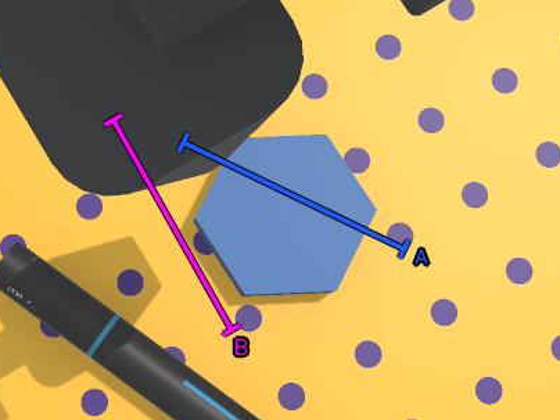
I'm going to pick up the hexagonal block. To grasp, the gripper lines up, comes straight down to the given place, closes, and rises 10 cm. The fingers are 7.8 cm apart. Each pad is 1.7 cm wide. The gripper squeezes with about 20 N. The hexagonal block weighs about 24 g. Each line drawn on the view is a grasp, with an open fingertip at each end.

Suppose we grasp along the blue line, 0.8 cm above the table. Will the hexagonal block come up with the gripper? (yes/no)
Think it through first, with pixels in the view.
Open fingertips: (183, 142) and (404, 249)
Way in: clear.
The fingers overlap it by 0.5 cm from their tips.
Width at the pads: 4.9 cm
Once gripped, the pads press on it head-on.
Weight: about 24 g
Center of mass: (283, 215), 0.7 cm horizontally from the middle of where it's gripped
The pads can hold that.
Answer: yes
